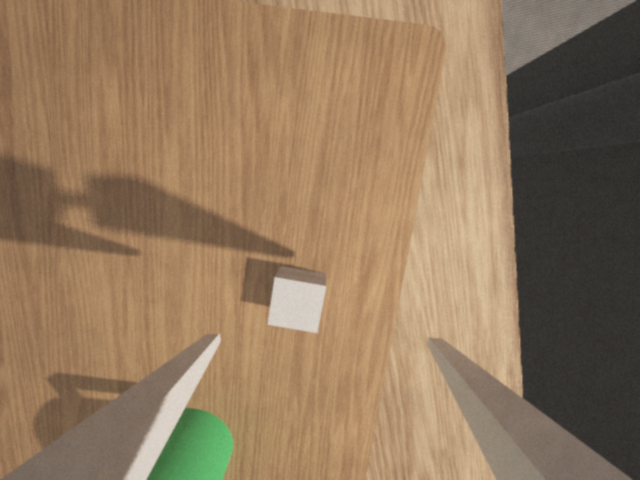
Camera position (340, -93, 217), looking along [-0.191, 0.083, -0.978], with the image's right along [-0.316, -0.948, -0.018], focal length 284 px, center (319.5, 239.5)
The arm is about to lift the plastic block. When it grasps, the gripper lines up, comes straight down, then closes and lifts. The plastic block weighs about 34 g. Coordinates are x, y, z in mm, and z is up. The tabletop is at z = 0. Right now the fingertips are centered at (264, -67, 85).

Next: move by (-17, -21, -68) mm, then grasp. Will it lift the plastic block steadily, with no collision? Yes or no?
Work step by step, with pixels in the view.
Open fingertips: (286, 301) and (428, 303)
Their height above the table: 17 mm
Way in: a finger hits the plastic block at (284, 309).
Answer: No

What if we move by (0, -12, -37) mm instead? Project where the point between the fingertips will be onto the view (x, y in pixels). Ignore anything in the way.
(341, 302)

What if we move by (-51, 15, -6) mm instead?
(327, 418)

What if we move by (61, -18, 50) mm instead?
(315, 237)

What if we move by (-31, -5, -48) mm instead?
(343, 337)

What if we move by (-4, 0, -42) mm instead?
(325, 310)

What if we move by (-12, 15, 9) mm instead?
(301, 377)

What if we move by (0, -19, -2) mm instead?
(359, 327)

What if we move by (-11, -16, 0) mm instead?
(358, 349)
